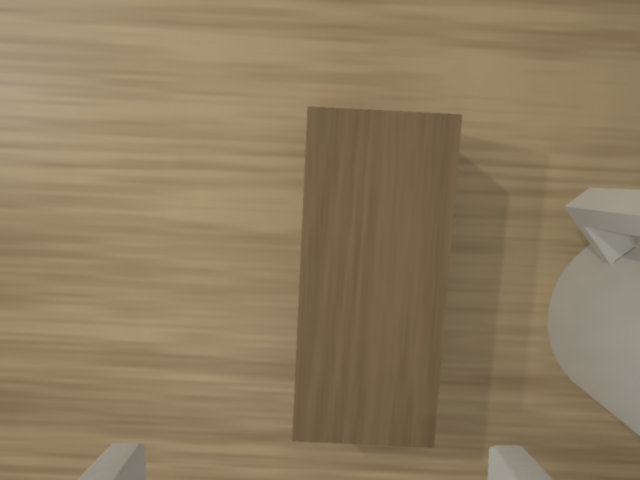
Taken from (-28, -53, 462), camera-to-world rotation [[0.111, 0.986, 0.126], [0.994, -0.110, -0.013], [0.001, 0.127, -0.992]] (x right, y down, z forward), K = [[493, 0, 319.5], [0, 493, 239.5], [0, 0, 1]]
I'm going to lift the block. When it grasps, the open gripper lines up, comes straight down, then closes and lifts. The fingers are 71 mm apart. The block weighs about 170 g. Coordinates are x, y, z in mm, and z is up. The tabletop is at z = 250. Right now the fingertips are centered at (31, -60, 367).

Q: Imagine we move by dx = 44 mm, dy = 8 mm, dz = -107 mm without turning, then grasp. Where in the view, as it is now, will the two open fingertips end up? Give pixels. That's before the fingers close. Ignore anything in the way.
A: (266, 415) and (430, 416)

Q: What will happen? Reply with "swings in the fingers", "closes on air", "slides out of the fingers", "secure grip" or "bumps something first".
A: slides out of the fingers

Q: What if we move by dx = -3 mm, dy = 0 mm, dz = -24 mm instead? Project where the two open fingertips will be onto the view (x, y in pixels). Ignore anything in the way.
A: (176, 401) and (453, 403)

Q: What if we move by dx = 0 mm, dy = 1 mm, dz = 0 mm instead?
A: (149, 465) and (492, 468)
